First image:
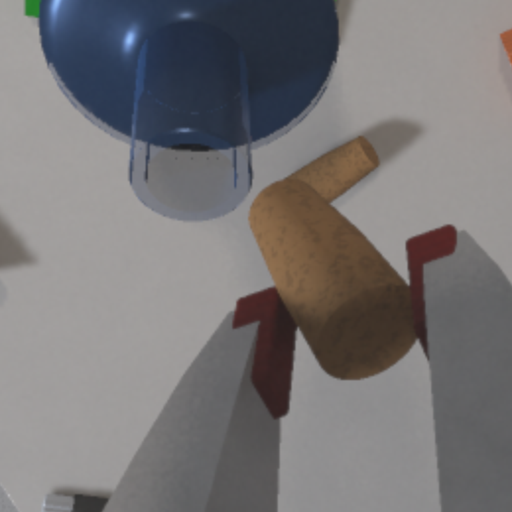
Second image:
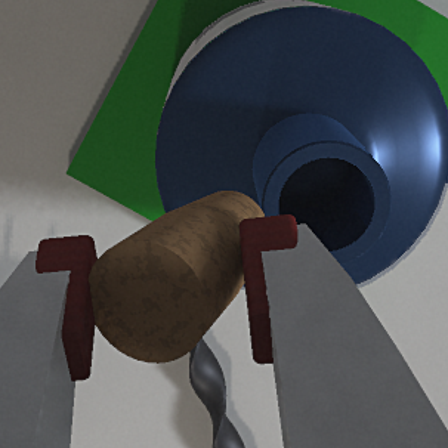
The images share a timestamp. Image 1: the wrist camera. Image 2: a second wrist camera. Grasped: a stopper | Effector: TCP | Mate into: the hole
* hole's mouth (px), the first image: (191, 179)
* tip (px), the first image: (283, 211)
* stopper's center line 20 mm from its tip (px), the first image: (332, 280)
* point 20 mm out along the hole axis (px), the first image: (190, 259)
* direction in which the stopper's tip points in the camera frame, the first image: [-0.41, -0.58, 0.70]
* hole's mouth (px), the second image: (326, 205)
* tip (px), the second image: (230, 228)
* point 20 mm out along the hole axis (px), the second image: (342, 234)
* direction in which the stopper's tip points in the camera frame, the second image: [0.38, -0.34, 0.86]
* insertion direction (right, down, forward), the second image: [0.04, -0.30, 0.95]
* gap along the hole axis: 15.3 mm
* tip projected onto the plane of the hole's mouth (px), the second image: (228, 206)
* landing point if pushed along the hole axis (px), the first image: (278, 151)
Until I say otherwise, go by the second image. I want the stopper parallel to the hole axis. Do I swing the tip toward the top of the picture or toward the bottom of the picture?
down
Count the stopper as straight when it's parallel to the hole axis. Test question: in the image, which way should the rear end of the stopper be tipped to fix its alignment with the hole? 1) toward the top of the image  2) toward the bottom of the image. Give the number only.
1
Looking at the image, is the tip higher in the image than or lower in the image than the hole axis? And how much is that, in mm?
lower, 0.4 mm
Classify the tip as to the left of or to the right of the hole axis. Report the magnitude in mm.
left, 16.7 mm
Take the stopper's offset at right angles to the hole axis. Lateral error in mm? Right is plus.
-16.7 mm
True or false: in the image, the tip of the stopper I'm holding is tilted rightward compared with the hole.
True
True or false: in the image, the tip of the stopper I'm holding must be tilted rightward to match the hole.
False
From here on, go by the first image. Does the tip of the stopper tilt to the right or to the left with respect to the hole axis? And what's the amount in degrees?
left, 17.9 degrees
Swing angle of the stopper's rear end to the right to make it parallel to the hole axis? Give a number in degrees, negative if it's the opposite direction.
-17.9
